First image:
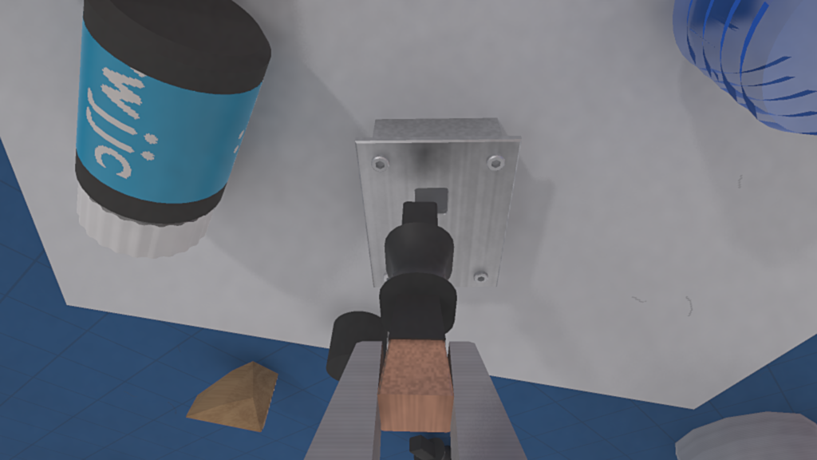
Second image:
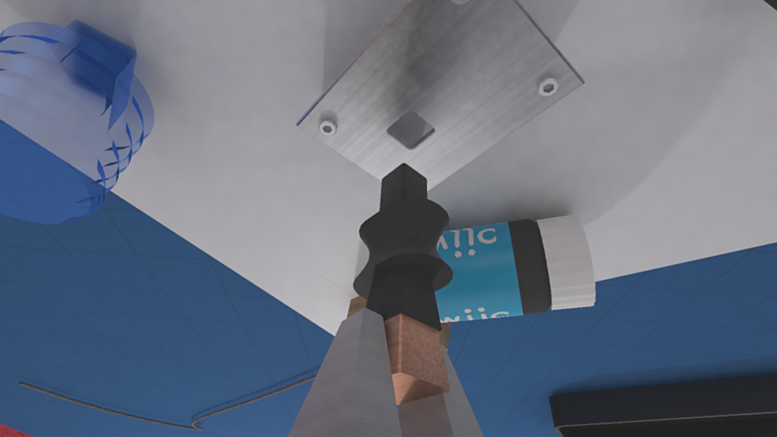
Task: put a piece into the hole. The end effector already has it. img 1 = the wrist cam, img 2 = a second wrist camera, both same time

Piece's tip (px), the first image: (420, 214)
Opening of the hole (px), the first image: (431, 201)
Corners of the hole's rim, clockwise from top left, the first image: (414, 188), (448, 188), (447, 214), (415, 214)
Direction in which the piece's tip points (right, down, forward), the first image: [0.02, -0.68, 0.74]
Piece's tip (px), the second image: (404, 178)
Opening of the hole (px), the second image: (410, 131)
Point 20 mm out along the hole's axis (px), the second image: (408, 193)
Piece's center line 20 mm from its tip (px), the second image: (402, 250)
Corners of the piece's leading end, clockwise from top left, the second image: (380, 178), (403, 160), (428, 178), (404, 195)
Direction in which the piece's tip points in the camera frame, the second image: [0.03, -0.77, 0.63]
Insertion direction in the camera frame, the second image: [0.04, -0.76, 0.64]
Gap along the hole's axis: 10 mm
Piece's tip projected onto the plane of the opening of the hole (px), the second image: (405, 149)
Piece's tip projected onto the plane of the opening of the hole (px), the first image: (420, 186)
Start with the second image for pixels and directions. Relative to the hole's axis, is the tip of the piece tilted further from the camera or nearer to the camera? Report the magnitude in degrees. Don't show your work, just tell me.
Nearer, 1°
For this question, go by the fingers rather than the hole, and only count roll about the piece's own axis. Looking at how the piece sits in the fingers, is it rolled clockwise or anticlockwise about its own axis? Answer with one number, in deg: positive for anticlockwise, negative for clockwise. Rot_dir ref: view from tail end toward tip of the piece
0
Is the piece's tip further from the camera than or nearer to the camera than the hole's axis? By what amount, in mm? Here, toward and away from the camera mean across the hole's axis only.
Further, 5 mm
